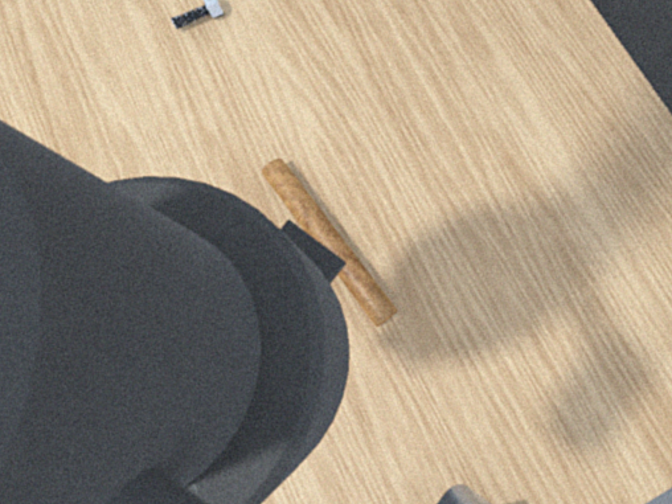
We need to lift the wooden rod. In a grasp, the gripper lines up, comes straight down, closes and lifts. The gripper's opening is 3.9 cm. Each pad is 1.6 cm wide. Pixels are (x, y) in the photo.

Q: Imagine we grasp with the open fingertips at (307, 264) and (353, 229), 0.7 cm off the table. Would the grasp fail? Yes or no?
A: No
